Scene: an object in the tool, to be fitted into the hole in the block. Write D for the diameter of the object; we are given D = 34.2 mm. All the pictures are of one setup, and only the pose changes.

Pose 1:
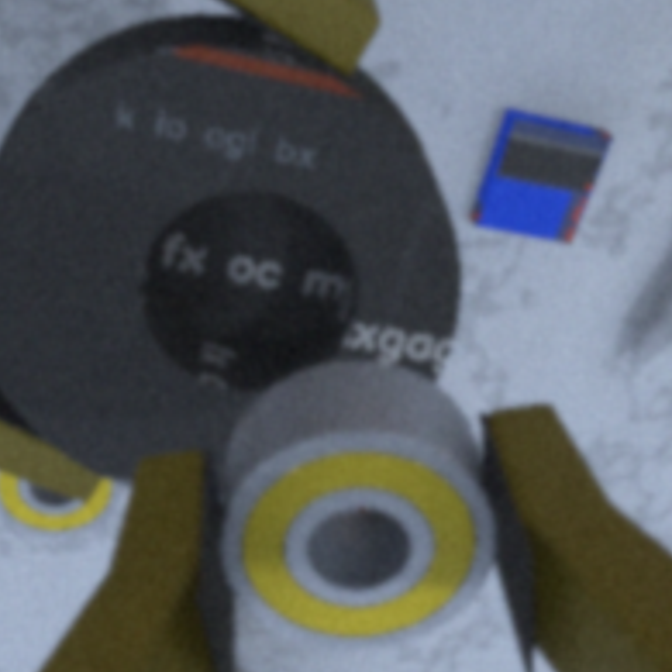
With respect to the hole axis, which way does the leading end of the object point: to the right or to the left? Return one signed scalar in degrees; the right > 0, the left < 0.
+2

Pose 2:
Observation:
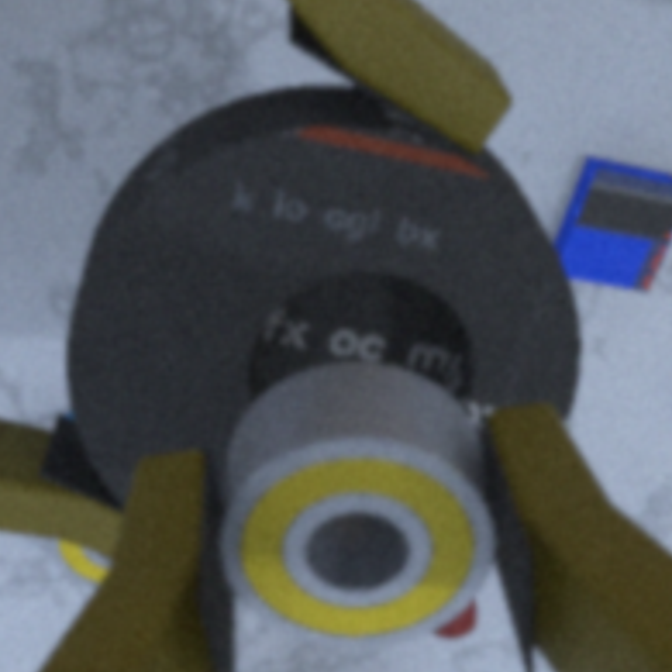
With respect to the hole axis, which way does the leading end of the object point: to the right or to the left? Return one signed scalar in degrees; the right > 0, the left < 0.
+4

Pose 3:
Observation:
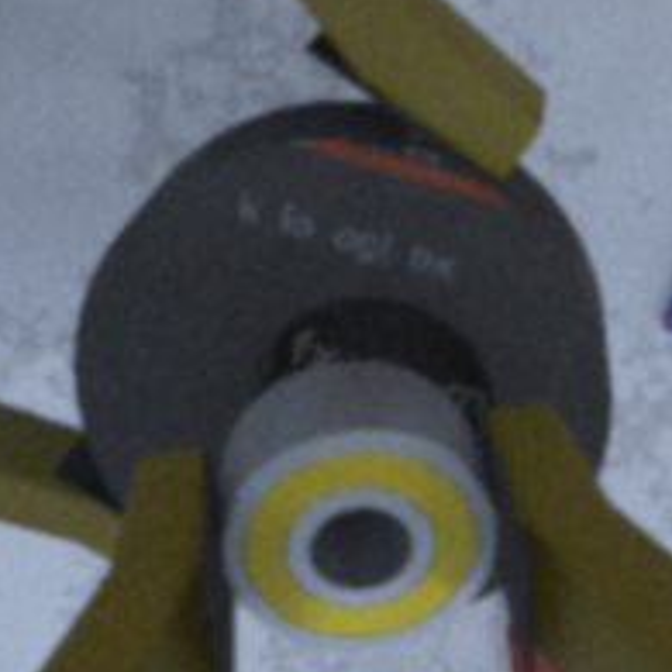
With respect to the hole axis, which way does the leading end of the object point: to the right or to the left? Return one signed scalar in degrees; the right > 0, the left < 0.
-12

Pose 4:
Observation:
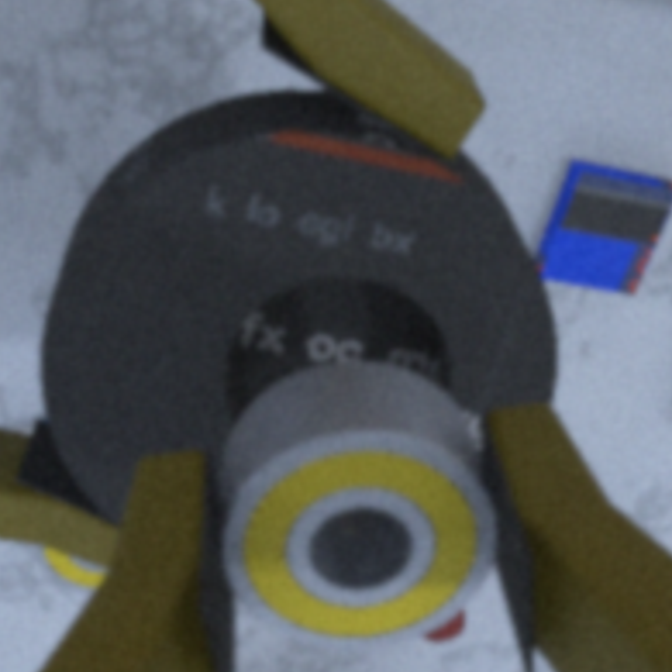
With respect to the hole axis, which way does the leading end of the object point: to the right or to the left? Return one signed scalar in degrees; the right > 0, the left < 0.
0

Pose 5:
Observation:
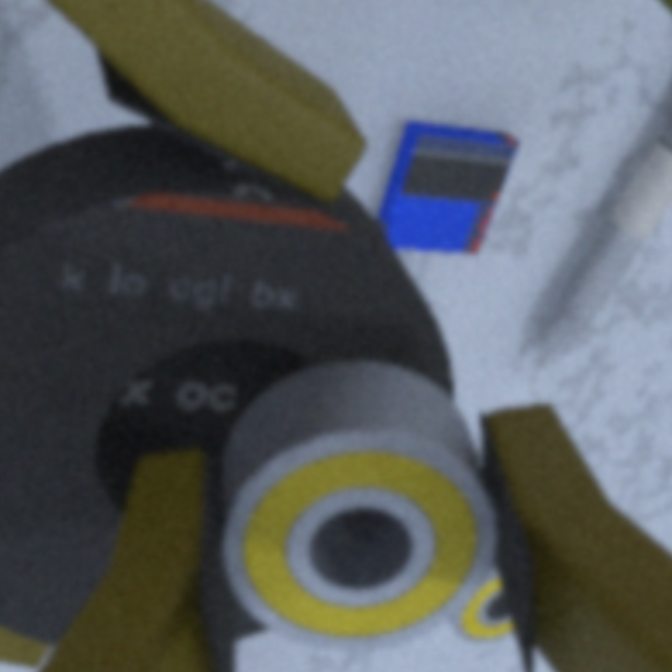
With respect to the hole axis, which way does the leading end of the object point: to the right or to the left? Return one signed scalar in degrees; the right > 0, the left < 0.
+10
